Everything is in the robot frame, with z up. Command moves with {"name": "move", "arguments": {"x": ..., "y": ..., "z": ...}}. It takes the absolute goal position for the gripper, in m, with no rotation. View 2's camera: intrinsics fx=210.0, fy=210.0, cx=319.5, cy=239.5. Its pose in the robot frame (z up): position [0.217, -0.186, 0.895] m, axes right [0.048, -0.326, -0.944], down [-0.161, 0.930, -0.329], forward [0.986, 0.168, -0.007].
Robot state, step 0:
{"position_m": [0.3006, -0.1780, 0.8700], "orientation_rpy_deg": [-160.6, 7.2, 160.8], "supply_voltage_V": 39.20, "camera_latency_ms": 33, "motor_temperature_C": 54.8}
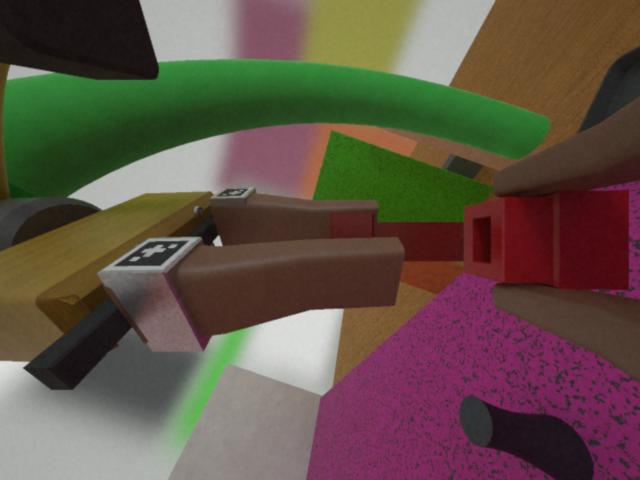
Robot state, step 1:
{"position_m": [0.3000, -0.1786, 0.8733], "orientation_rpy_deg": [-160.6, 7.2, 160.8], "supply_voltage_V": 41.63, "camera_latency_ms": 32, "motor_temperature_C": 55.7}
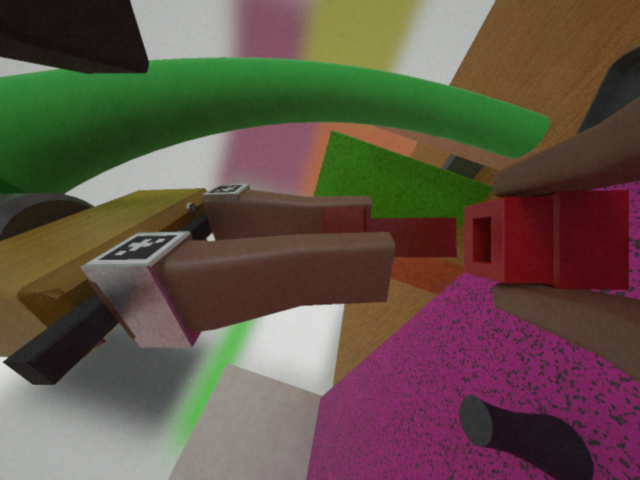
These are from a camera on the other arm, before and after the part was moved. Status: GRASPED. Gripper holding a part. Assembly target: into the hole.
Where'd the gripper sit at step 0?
[0.3006, -0.1780, 0.8700]

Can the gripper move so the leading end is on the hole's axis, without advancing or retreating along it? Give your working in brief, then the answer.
Now at [0.3000, -0.1786, 0.8733]
Move by [-0.0020, 0.0005, -0.0002]
x: 0.3000 - 0.0020 = 0.2980
y: -0.1786 + 0.0005 = -0.1781
z: 0.8733 - 0.0002 = 0.8731
=> {"name": "move", "arguments": {"x": 0.2980, "y": -0.1781, "z": 0.8731}}
